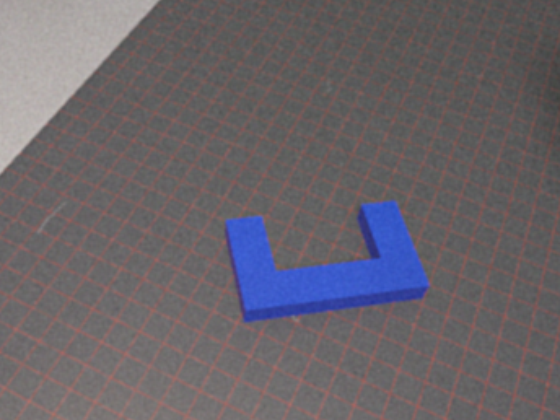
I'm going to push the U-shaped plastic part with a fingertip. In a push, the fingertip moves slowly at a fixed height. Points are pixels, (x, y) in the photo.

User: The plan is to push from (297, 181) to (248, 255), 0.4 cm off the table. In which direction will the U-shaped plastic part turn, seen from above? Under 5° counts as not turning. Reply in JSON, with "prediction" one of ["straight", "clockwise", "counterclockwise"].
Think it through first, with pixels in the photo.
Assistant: In the photo, it goes mostly down.
The center of mass is at (326, 268).
The push's line passes left of the center of mass.
Pushing down, left of the center of mass, turns it counterclockwise.
Answer: {"prediction": "counterclockwise"}
